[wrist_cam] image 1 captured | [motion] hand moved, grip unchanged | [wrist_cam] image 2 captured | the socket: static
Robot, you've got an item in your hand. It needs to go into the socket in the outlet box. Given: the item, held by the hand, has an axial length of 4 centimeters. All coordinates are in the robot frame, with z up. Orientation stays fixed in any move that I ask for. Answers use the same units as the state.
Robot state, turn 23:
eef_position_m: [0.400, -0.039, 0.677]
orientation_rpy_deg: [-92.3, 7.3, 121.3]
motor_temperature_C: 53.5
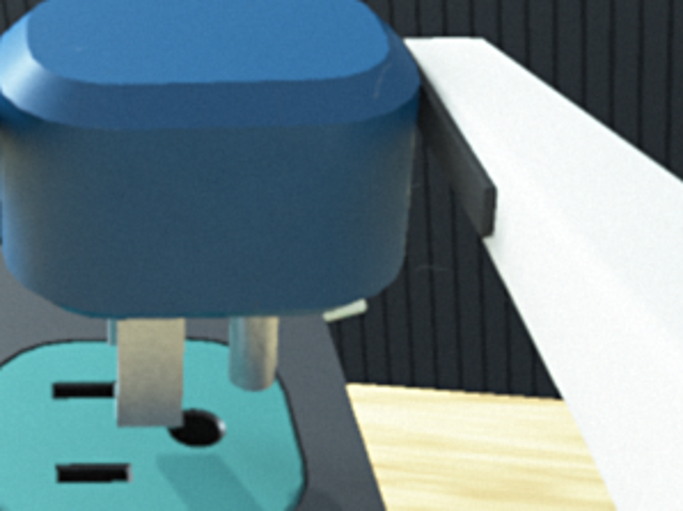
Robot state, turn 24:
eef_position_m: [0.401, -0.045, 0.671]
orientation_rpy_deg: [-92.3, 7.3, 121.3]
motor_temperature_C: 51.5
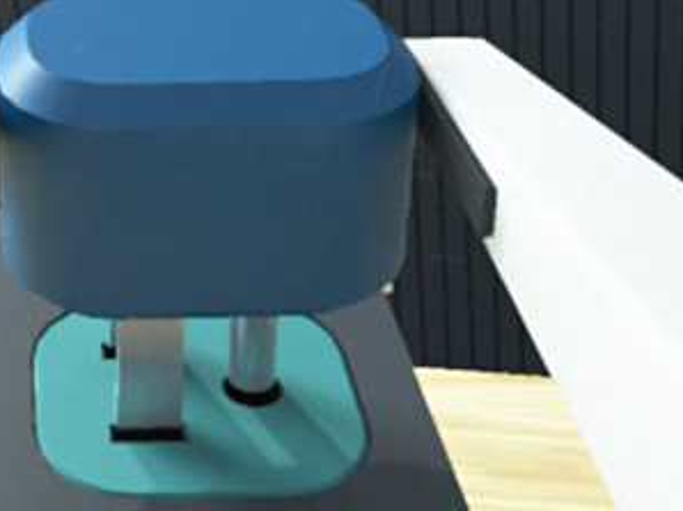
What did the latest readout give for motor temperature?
51.5 C
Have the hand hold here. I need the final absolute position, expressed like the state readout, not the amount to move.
[0.401, -0.045, 0.671]
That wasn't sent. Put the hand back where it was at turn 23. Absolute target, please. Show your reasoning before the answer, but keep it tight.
Now at [0.401, -0.045, 0.671]
Move by [-0.001, 0.006, 0.006]
x: 0.401 - 0.001 = 0.400
y: -0.045 + 0.006 = -0.039
z: 0.671 + 0.006 = 0.677
Answer: [0.400, -0.039, 0.677]
